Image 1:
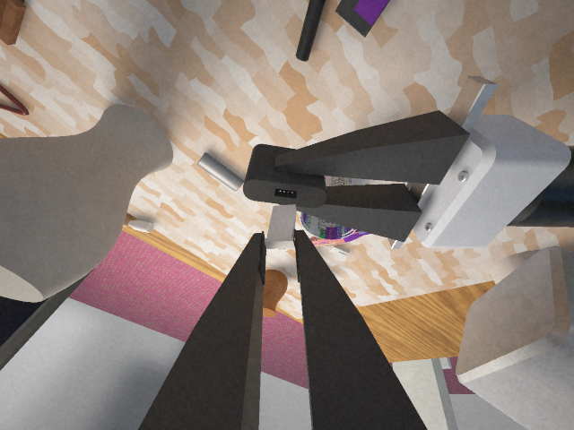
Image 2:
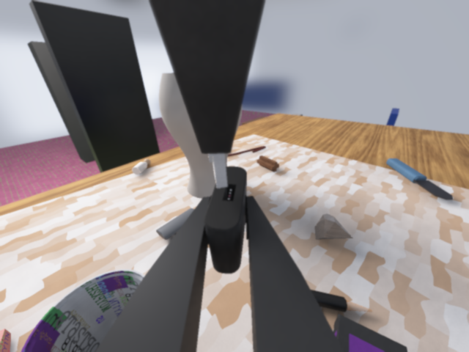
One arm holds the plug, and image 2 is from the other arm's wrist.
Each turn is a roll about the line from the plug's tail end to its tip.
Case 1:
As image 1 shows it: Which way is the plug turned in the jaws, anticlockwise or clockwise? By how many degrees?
7 degrees anticlockwise
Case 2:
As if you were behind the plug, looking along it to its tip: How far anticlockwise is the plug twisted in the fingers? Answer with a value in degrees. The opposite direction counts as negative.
7
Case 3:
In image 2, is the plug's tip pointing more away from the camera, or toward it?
Away
